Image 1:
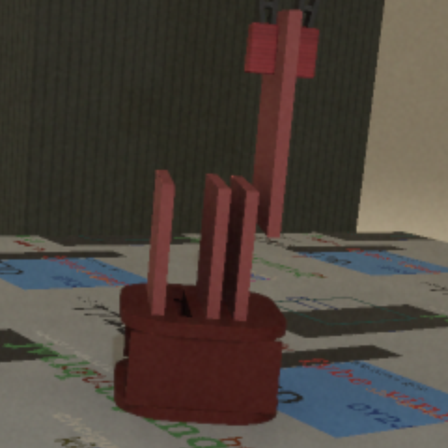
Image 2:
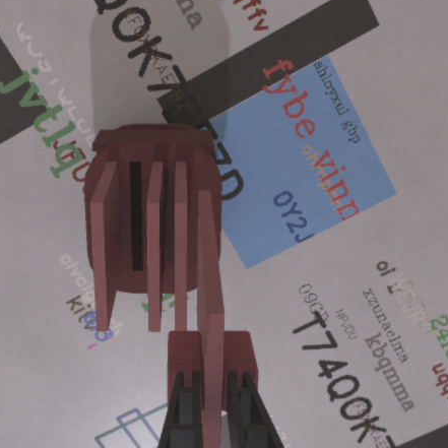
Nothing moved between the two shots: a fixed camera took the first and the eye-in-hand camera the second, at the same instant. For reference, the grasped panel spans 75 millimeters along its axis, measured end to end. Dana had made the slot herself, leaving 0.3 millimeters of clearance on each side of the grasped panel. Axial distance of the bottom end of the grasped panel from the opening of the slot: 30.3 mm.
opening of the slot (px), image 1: [180, 301]
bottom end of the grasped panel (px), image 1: [263, 225]
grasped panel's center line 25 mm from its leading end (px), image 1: [270, 156]
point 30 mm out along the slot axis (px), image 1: [187, 220]
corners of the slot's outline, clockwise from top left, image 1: [170, 287], [183, 288], [192, 317], [178, 316]
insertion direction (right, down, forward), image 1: [-0.09, 0.97, 0.23]
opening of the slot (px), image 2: [136, 217]
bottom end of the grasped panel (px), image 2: [203, 252]
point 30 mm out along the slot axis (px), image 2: [130, 250]
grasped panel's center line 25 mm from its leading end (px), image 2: [205, 289]
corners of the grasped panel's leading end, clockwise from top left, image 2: [198, 190], [210, 190], [207, 310], [196, 310]
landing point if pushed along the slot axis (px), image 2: [200, 219]
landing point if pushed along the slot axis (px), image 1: [255, 307]

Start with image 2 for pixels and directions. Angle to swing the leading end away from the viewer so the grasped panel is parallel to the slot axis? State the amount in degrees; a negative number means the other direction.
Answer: 1

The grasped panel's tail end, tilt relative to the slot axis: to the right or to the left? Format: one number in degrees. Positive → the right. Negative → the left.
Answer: -1

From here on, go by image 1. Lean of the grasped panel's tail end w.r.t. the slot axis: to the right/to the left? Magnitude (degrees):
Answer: 0°
